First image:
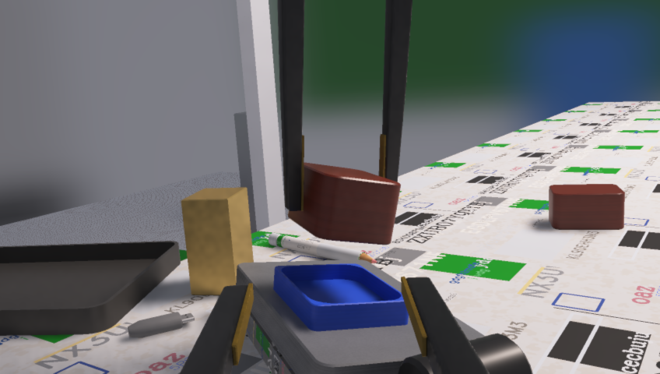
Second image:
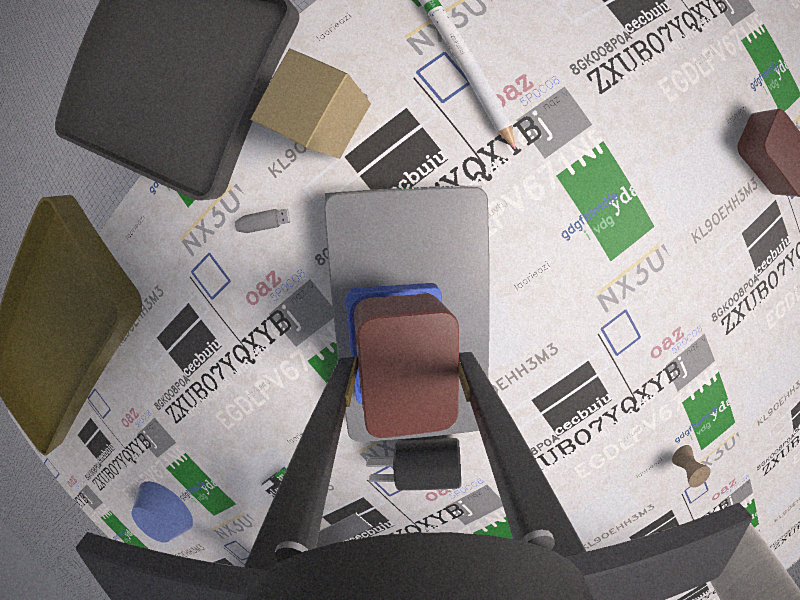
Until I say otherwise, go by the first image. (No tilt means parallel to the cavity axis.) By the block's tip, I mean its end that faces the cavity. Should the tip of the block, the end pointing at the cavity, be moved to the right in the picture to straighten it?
Yes

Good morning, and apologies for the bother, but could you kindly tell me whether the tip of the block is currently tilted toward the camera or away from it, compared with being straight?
Toward

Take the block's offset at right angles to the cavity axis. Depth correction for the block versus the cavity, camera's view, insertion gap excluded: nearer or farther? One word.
nearer

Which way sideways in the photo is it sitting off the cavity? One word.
left

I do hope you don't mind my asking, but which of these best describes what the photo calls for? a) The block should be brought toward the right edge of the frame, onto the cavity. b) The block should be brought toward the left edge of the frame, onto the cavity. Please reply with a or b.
a
